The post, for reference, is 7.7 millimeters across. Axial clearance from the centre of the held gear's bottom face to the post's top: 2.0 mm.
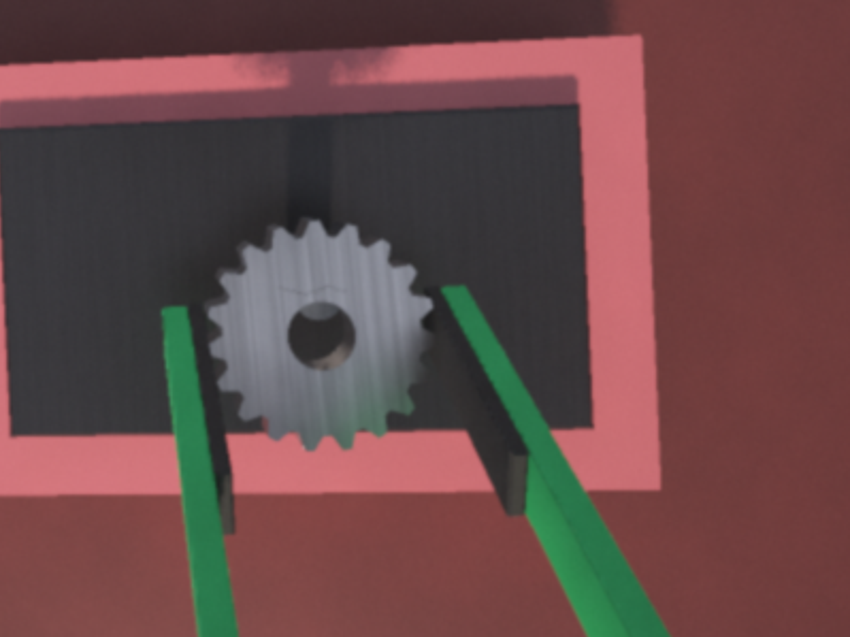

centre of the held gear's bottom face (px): (311, 327)
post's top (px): (318, 295)
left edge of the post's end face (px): (293, 295)
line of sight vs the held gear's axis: 12 deg
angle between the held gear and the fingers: 25 deg
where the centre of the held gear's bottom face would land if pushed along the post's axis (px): (310, 324)
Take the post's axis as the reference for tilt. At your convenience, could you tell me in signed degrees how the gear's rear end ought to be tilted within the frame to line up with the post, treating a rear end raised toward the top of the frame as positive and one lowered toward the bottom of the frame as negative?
-5°
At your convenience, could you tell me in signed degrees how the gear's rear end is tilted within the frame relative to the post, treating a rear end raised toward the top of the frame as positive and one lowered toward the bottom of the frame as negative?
+5°
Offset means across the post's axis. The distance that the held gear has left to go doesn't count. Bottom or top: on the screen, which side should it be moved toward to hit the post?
top
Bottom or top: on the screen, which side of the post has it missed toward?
bottom
